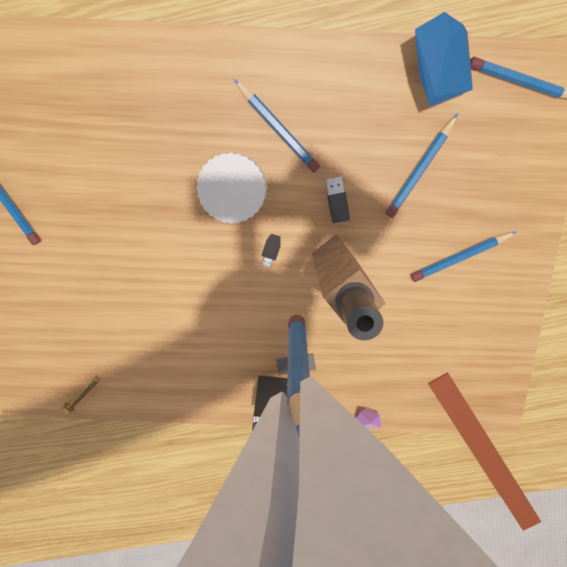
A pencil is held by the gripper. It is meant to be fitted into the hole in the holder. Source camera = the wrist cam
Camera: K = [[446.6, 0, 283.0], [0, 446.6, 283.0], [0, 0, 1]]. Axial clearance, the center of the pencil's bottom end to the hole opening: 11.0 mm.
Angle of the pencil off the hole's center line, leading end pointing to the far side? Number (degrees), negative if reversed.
1
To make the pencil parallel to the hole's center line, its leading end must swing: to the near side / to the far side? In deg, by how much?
Near side, 1°
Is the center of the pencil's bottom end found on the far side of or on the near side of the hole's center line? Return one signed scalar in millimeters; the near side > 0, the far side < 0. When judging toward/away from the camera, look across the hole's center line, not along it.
14
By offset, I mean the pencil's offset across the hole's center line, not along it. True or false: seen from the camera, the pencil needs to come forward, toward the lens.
False
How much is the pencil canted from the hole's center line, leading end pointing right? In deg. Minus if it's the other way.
0
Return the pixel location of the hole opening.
(365, 323)
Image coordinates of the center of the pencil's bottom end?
(296, 321)
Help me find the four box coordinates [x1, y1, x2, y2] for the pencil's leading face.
[290, 315, 302, 327]
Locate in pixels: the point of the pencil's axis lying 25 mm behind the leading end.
(297, 343)
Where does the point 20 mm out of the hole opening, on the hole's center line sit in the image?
(372, 340)
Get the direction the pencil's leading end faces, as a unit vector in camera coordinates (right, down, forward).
[0.02, -0.26, 0.97]
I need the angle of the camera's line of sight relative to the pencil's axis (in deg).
20°
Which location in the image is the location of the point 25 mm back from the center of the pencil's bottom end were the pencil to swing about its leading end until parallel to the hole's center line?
(298, 344)
